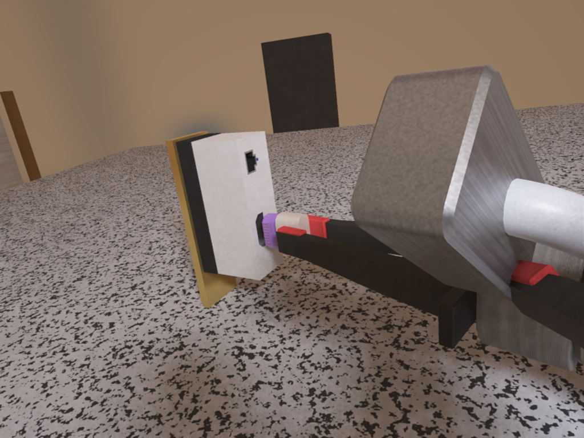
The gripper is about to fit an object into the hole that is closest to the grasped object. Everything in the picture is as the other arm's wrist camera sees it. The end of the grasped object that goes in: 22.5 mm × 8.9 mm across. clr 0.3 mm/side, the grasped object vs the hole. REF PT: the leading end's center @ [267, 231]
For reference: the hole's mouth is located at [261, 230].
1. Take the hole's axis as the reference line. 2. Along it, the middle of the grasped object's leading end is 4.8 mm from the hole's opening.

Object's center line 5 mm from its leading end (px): [273, 231]
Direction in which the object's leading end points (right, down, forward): [-0.86, -0.06, 0.51]
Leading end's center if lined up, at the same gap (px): [267, 231]
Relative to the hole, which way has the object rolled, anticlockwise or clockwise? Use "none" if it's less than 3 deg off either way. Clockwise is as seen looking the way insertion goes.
none
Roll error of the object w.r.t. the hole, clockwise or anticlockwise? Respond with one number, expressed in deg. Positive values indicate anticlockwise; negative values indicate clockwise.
0.0
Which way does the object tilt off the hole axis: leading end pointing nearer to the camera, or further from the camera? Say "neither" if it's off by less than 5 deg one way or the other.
neither
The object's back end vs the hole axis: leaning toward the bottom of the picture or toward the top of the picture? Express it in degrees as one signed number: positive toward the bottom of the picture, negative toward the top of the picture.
-0.1
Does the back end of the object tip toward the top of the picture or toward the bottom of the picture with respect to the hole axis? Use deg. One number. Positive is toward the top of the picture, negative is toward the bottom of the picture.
0.1
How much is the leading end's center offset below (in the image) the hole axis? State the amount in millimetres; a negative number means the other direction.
0.2
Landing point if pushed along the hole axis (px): [261, 230]
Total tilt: 0.1 deg
